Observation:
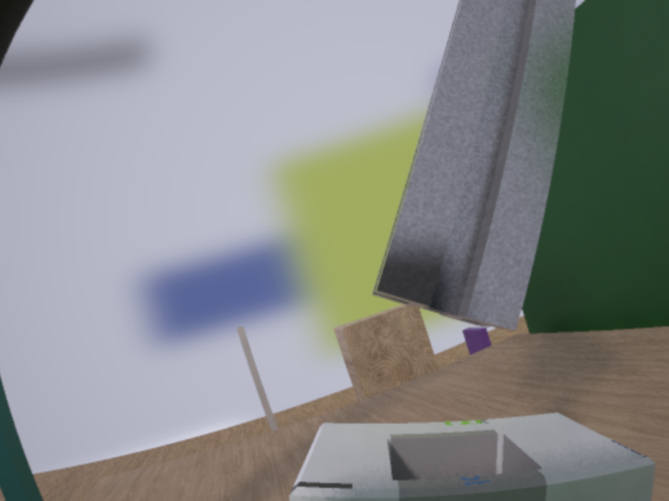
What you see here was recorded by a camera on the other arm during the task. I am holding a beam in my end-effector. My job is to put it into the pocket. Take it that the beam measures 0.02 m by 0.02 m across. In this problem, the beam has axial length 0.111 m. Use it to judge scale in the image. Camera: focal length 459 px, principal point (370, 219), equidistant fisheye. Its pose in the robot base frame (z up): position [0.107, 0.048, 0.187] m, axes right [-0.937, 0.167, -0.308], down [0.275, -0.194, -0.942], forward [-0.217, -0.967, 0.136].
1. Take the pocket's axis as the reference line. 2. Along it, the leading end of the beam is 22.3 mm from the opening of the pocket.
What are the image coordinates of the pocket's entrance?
(456, 454)
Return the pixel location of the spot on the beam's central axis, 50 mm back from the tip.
(502, 45)
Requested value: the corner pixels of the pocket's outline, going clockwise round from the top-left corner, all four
(386, 438), (502, 432), (543, 468), (392, 480)
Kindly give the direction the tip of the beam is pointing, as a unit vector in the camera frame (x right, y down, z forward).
[-0.29, 0.94, -0.19]
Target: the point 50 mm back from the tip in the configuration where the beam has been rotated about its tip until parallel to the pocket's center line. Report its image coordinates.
(424, 30)
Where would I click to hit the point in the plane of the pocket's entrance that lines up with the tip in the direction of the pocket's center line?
(434, 450)
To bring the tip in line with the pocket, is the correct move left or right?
right
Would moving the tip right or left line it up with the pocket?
right
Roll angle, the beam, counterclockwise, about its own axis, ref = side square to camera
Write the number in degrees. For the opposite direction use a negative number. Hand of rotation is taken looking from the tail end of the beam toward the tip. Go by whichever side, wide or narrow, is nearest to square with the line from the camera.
10
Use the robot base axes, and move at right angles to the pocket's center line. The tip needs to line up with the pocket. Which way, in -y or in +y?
+y
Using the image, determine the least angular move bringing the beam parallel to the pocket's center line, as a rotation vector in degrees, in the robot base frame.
[2, 17, 1]
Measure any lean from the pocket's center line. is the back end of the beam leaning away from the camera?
yes
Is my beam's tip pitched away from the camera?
No.
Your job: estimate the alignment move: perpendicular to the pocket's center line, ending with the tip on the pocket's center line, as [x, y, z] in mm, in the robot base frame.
[-2.4, 3.2, -0.8]
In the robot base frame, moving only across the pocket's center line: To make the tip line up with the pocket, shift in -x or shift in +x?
-x
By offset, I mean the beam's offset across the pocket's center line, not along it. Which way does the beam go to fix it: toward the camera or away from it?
Toward the camera, 2.2 mm.
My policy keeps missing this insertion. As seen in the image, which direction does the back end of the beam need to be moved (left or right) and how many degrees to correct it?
Left, 17 degrees
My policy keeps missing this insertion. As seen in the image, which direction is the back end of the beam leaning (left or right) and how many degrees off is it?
Right, 17 degrees
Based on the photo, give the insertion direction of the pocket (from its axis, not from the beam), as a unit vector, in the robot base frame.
[0.31, 0.00, -0.95]
